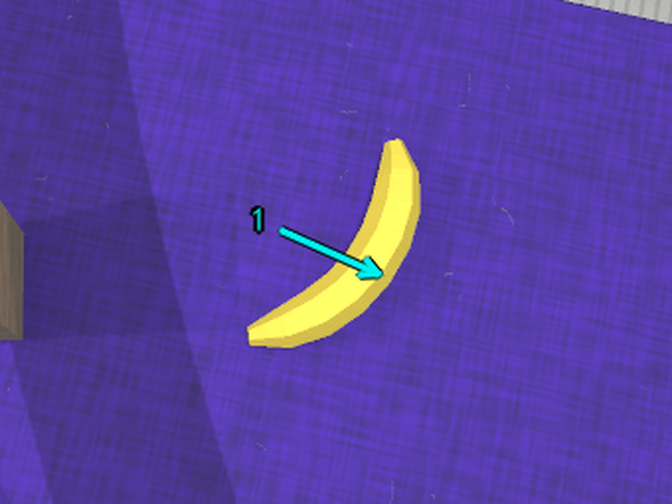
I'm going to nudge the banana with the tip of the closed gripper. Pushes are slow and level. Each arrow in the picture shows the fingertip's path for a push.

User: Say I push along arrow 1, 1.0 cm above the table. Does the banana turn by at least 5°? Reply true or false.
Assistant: true
